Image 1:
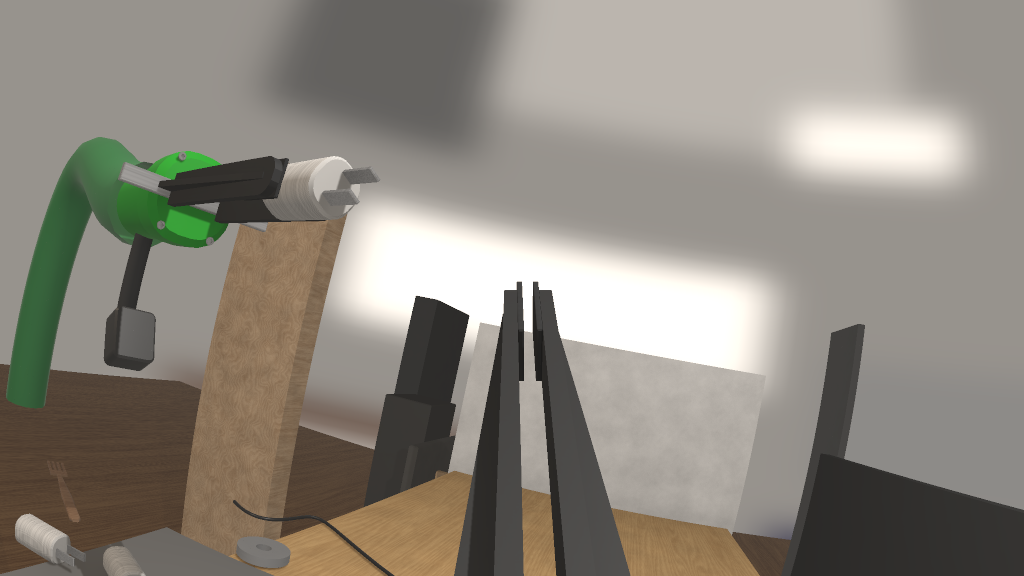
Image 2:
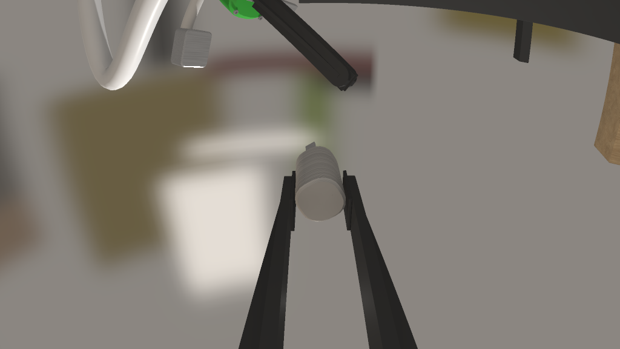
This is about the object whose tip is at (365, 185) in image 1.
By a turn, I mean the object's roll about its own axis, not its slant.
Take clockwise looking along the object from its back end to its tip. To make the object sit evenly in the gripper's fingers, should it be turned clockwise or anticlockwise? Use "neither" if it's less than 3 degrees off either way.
clockwise
